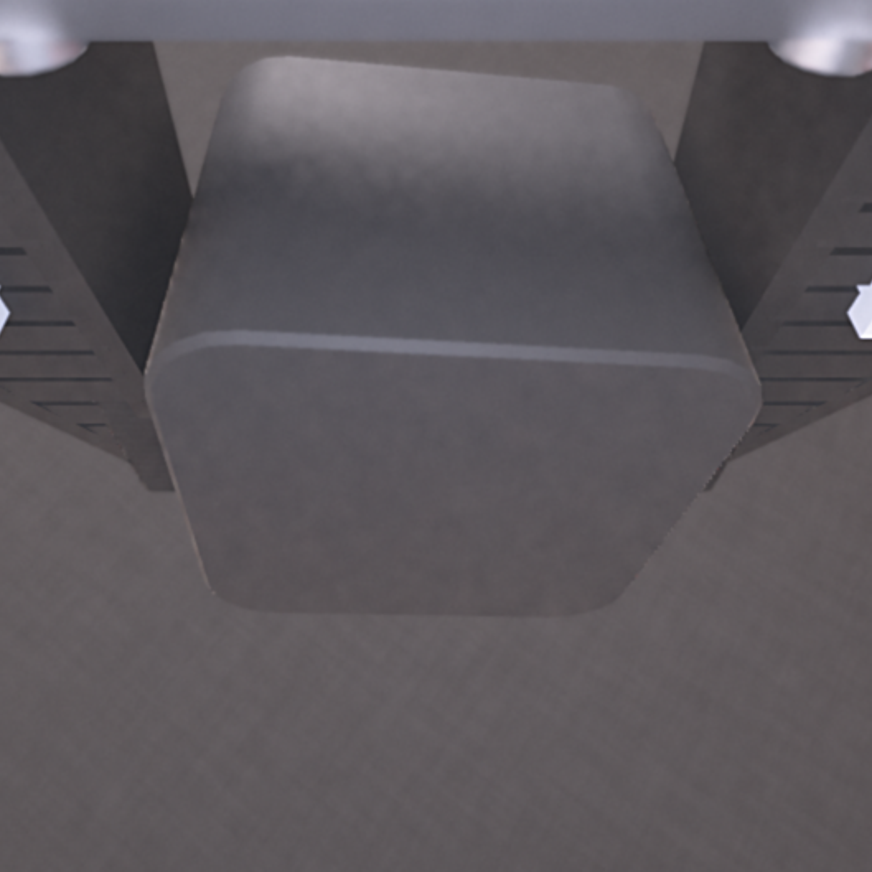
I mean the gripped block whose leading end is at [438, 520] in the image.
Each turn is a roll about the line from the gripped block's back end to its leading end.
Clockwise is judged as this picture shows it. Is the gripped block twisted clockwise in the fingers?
Yes
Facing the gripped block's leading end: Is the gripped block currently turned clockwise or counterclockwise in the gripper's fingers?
Clockwise
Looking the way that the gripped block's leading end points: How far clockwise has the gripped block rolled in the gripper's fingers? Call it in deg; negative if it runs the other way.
-6
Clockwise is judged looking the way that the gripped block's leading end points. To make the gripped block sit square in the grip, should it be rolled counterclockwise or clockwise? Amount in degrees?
Clockwise, 6°
